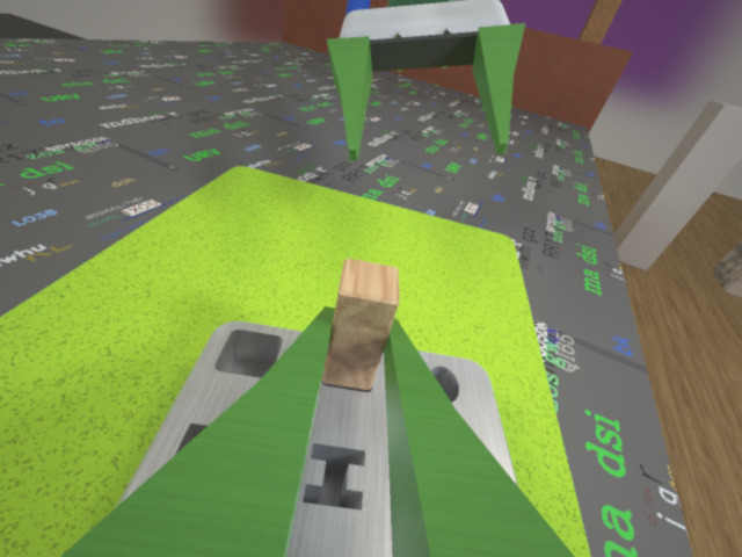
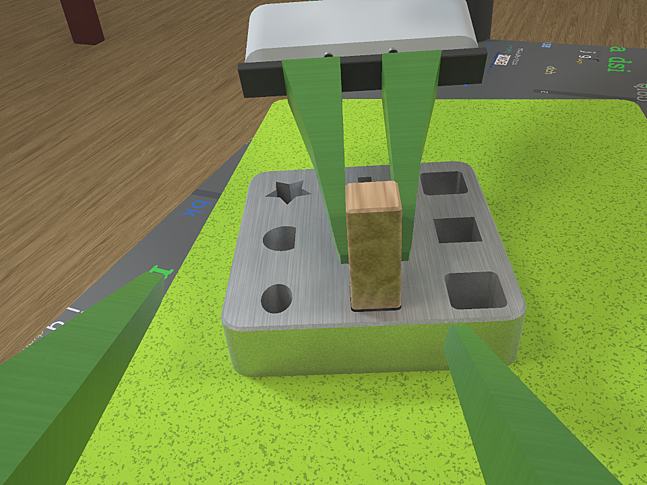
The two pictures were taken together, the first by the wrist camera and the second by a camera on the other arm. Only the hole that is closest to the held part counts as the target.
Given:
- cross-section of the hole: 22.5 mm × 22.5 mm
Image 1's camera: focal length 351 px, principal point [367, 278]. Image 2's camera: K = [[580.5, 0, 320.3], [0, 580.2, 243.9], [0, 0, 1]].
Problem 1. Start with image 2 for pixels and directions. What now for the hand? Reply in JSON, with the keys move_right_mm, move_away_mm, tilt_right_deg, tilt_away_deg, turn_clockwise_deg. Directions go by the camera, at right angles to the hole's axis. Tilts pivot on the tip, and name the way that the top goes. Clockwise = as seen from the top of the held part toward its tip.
{"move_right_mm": -0.1, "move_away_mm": 0.1, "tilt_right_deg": 0, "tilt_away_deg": 0, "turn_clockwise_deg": 0}
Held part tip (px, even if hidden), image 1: [348, 367]
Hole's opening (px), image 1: [349, 368]
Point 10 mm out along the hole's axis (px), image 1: [352, 354]
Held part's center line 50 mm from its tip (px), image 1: [368, 285]
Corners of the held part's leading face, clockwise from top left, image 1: [331, 348], [370, 354], [368, 389], [324, 382]
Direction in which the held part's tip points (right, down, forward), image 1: [-0.18, 0.77, 0.61]
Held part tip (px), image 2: [375, 293]
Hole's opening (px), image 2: [374, 294]
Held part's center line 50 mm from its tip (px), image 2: [372, 202]
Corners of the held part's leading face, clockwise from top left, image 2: [353, 281], [394, 279], [398, 307], [354, 309]
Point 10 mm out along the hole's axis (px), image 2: [374, 277]
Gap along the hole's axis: 0.2 mm
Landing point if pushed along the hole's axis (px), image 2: [375, 294]
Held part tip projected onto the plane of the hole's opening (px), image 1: [348, 368]
